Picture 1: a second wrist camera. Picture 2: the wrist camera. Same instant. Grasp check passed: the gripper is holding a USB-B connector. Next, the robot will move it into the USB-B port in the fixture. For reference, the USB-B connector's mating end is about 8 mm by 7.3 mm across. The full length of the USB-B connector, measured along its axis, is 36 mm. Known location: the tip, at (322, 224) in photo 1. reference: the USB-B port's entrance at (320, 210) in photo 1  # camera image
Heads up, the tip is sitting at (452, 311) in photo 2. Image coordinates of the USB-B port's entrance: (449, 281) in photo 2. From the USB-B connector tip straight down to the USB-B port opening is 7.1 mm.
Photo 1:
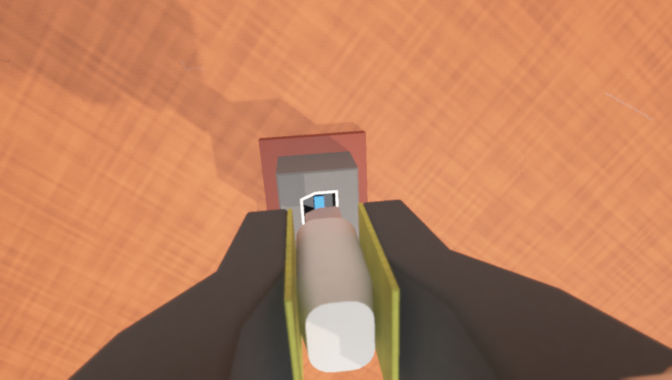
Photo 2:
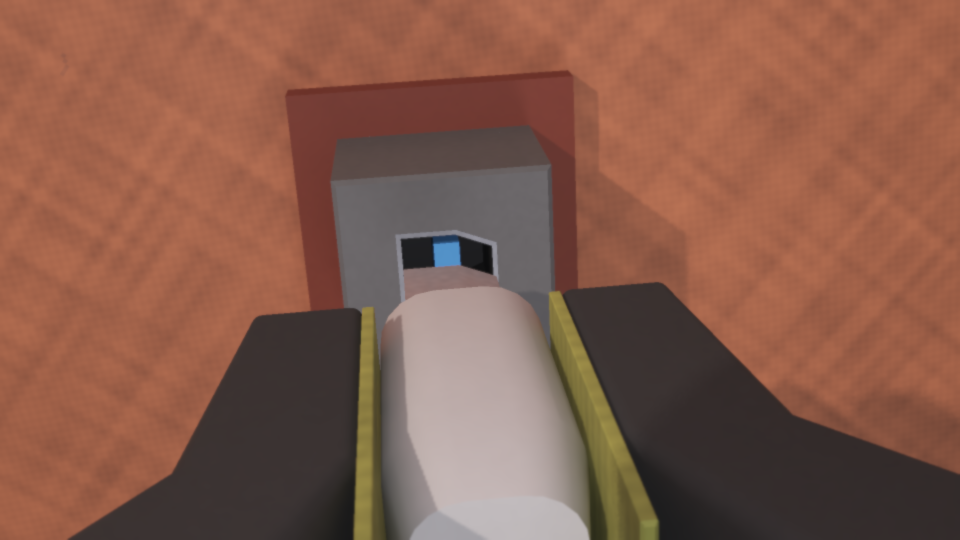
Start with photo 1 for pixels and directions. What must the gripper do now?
It's lined up and straight, so push it straight in.
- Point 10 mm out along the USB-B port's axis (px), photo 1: (323, 229)
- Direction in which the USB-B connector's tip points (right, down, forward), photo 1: [-0.09, -0.35, 0.93]
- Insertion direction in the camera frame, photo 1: [-0.09, -0.35, 0.93]
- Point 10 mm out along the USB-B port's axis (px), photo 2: (456, 327)
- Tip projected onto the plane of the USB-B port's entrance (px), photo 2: (447, 279)
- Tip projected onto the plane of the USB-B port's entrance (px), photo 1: (320, 211)
